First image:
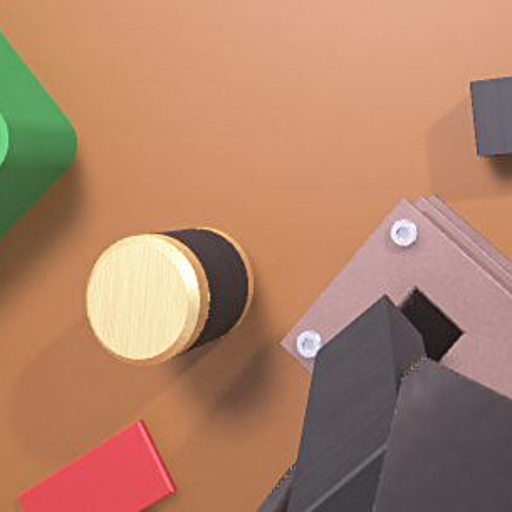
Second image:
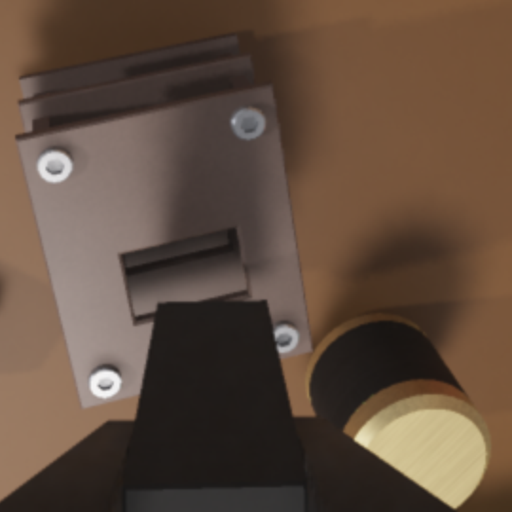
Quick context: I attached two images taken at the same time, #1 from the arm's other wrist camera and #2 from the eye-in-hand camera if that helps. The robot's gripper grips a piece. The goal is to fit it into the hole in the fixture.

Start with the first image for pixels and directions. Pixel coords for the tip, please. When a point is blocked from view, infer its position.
[369, 342]
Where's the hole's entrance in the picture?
[408, 346]
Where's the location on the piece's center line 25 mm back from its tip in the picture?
[370, 387]
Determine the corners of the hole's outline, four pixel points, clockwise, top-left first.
[415, 288], [463, 333], [401, 404], [355, 358]
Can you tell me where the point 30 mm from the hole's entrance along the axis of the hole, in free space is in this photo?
[369, 380]
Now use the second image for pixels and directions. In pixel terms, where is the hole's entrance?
[186, 276]
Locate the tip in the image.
[212, 334]
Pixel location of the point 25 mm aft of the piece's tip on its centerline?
[213, 387]
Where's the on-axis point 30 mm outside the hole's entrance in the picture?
[215, 375]
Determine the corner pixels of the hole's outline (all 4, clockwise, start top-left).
[121, 255], [237, 228], [249, 295], [136, 323]
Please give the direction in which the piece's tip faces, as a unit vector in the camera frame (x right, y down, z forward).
[-0.02, -0.02, 1.00]
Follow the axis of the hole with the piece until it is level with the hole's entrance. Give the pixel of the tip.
[203, 302]
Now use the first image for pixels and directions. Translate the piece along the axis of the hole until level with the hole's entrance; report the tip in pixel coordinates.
[382, 333]
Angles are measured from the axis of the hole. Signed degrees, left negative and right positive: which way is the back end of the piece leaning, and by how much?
+17°
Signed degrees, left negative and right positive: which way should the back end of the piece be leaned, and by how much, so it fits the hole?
-17°
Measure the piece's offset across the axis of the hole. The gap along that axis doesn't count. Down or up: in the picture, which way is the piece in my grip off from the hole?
up
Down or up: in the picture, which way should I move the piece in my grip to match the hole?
down
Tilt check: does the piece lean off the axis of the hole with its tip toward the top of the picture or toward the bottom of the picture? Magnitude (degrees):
6° up
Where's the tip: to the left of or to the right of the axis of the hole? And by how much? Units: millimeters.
5.9 mm left
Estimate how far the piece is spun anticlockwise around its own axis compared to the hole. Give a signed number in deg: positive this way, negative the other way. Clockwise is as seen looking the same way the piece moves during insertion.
-10
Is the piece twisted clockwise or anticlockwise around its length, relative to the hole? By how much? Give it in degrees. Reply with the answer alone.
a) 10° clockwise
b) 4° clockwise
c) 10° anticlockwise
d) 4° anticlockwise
a
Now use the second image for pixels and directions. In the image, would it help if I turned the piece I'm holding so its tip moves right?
No
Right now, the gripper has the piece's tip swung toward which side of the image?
Right
